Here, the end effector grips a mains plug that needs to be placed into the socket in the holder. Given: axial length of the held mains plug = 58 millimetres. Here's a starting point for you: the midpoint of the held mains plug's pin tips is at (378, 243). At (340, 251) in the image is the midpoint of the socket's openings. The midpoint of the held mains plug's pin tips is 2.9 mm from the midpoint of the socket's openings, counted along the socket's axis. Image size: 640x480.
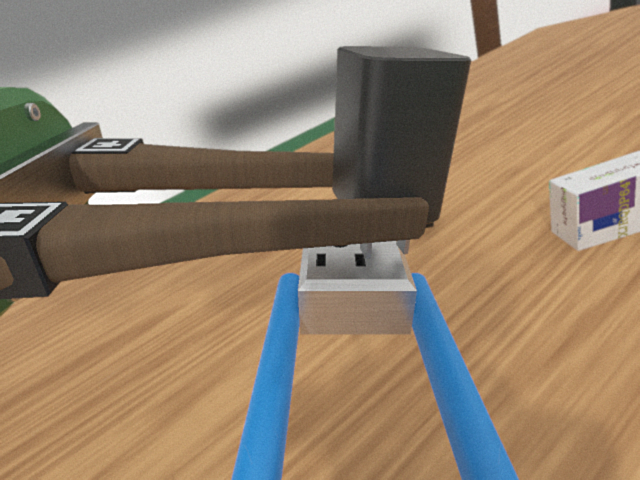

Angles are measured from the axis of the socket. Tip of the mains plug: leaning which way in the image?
Left

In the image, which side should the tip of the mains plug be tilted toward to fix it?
Right

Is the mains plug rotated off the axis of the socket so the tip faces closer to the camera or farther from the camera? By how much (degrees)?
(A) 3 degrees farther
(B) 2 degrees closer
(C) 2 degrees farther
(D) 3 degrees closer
C

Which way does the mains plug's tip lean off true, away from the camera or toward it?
Away

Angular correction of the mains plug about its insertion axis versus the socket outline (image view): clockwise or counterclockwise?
clockwise

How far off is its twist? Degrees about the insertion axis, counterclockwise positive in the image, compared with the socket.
+14

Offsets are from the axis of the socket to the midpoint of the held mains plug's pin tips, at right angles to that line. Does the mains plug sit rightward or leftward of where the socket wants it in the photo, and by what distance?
Rightward, 12.6 mm

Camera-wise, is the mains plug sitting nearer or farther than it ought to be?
farther

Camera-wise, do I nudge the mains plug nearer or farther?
nearer

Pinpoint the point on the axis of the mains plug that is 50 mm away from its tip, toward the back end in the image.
(395, 84)

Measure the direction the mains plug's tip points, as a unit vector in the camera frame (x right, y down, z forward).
[-0.03, 0.86, 0.52]

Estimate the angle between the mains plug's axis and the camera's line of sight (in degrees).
59 degrees

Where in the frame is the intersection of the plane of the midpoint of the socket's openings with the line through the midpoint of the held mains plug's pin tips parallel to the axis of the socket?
(377, 251)

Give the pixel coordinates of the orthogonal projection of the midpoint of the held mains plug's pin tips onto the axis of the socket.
(340, 244)
